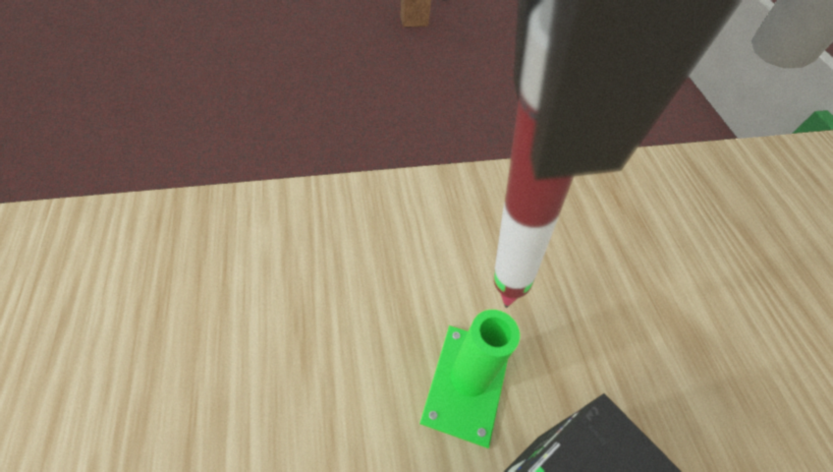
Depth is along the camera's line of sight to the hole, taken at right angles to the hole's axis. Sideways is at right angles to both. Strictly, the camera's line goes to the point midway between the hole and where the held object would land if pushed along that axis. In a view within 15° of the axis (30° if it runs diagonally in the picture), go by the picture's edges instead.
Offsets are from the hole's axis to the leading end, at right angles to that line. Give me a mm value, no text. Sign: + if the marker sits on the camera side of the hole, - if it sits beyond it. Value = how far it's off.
-5.0
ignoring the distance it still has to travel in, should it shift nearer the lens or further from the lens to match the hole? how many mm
nearer the lens, 5.0 mm
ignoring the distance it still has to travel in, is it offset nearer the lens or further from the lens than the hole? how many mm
further from the lens, 5.0 mm
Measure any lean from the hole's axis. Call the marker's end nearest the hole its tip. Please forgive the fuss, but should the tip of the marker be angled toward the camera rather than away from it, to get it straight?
Yes
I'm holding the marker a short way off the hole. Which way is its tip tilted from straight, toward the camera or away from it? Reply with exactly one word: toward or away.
away
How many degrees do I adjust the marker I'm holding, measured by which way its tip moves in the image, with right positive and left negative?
-4°
